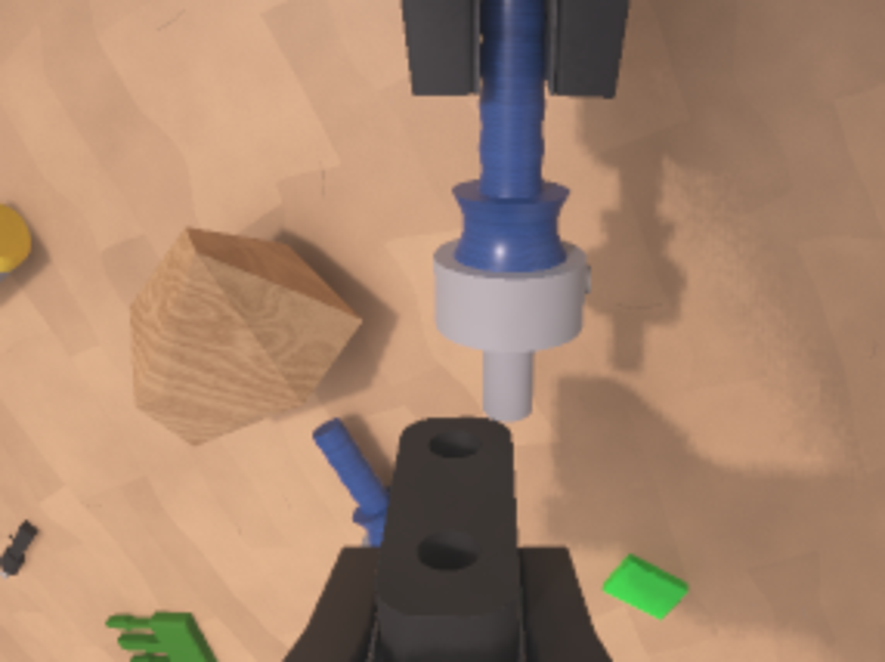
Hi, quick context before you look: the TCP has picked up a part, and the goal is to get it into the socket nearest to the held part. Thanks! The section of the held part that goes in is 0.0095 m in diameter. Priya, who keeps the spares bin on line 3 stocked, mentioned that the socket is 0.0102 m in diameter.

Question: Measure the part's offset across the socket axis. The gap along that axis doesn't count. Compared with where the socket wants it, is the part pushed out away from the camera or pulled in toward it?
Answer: Pushed out
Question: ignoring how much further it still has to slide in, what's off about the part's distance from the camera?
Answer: it's too far
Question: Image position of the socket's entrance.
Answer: (455, 444)
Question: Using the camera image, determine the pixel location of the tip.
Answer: (507, 410)
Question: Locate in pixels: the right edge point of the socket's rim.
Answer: (481, 444)
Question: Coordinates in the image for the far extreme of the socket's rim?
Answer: (455, 431)
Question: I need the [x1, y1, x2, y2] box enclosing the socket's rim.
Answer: [428, 431, 481, 458]
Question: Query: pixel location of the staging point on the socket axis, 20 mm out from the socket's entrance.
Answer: (452, 348)
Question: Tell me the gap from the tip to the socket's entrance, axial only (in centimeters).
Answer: 0.5 cm
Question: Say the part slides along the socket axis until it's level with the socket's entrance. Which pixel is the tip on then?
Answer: (507, 434)
